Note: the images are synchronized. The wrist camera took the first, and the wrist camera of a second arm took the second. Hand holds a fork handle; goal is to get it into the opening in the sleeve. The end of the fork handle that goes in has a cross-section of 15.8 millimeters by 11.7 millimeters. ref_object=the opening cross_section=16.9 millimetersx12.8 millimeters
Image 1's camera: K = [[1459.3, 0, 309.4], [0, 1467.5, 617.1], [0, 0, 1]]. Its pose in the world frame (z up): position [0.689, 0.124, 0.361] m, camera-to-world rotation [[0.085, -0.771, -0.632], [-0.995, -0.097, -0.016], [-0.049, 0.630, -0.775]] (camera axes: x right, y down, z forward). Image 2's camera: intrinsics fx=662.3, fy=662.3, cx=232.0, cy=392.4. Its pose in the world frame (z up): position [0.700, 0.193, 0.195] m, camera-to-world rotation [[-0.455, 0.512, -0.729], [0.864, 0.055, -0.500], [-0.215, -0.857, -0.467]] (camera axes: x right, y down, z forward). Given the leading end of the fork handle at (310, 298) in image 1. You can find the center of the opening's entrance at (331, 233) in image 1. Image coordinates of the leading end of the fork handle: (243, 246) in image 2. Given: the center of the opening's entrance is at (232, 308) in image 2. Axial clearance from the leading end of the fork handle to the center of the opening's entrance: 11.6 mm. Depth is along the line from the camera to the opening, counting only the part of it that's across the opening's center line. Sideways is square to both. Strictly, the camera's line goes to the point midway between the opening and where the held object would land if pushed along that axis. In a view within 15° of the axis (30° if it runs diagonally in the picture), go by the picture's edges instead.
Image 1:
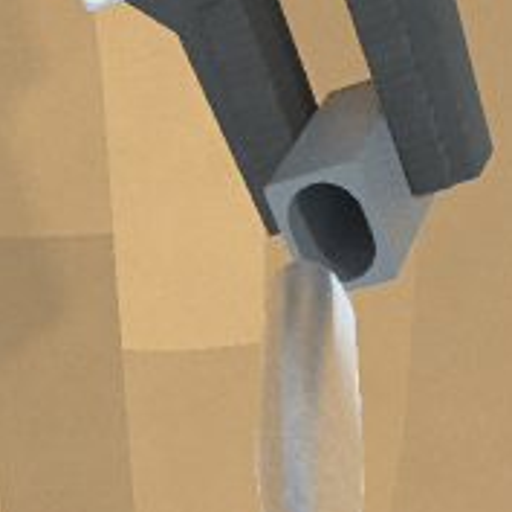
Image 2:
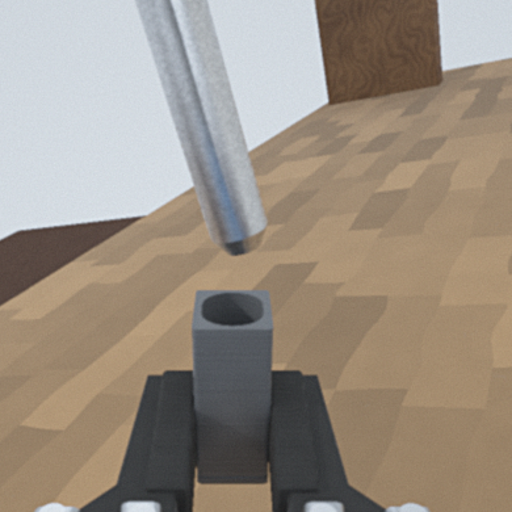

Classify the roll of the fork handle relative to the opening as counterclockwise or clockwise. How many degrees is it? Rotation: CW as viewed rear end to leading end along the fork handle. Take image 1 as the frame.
counterclockwise, 5°

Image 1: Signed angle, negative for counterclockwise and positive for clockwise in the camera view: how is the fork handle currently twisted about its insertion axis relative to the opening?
-5°

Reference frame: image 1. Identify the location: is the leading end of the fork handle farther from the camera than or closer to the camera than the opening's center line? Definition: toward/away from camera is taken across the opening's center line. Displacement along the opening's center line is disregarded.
farther

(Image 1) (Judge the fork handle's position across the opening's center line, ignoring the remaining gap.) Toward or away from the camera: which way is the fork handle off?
Away from the camera

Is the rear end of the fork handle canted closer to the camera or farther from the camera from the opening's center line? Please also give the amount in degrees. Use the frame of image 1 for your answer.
closer, 12°

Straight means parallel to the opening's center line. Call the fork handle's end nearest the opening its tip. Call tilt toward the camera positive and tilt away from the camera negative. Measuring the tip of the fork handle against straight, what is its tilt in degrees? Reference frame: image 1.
-12°

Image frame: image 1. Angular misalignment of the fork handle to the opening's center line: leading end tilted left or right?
left

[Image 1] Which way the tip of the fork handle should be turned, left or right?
It should be turned to the right.
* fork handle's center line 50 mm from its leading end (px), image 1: (310, 459)
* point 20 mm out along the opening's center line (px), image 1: (297, 295)
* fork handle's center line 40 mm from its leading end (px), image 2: (180, 32)
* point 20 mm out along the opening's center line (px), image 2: (232, 212)
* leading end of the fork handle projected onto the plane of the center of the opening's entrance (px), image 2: (243, 299)
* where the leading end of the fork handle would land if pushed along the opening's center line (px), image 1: (329, 262)

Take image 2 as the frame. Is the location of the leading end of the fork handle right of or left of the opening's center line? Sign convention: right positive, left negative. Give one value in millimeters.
2.2
